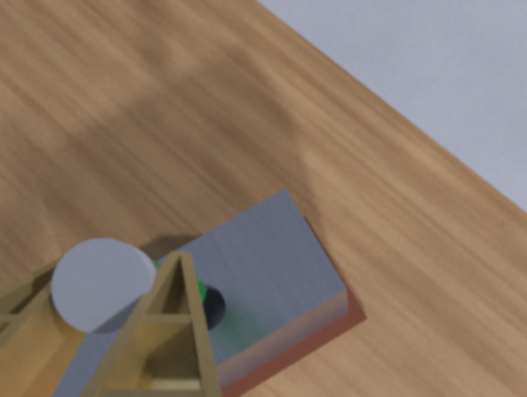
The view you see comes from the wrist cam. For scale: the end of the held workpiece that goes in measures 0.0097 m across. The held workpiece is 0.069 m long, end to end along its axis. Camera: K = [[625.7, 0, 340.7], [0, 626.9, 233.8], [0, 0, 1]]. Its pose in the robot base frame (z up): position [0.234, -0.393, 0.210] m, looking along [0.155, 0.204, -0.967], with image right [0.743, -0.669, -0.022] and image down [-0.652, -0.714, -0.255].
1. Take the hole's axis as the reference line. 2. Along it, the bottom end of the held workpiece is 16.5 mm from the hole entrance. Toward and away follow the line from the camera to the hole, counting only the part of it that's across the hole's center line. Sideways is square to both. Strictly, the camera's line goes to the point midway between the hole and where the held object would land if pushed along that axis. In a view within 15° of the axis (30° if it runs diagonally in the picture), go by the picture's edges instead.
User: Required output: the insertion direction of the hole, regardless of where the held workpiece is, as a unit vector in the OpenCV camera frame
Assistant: [0.02, 0.25, 0.97]
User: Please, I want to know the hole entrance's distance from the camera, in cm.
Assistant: 16.5 cm
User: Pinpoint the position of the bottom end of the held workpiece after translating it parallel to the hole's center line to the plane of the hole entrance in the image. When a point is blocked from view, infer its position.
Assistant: (201, 303)
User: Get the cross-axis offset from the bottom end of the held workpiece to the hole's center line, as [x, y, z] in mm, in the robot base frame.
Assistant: [-0.9, -0.9, 0.0]
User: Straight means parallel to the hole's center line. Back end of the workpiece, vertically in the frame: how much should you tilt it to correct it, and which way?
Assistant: 4°, up
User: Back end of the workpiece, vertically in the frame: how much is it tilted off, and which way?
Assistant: 4°, down
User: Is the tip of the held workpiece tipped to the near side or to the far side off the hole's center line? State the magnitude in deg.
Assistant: 10 degrees to the far side
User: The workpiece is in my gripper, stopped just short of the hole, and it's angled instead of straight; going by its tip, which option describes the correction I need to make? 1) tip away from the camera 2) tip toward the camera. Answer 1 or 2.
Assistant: 2
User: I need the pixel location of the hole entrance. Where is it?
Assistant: (201, 308)
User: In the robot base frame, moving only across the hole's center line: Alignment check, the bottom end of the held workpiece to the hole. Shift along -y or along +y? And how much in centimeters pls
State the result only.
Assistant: 0.09 cm -y
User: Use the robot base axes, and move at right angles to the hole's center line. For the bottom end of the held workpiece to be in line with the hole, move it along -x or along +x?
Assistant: -x
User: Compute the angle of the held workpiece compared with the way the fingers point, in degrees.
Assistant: 34
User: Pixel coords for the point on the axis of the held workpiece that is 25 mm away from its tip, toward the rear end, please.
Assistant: (165, 290)
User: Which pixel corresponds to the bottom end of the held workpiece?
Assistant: (184, 292)
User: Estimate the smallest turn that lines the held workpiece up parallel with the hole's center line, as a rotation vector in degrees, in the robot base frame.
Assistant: [-11, 1, 0]
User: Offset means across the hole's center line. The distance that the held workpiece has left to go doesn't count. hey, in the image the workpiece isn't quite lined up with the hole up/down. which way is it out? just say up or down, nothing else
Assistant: up
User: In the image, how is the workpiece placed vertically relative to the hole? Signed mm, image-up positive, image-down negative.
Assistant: +1.1 mm
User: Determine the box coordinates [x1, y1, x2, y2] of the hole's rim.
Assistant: [177, 284, 225, 332]
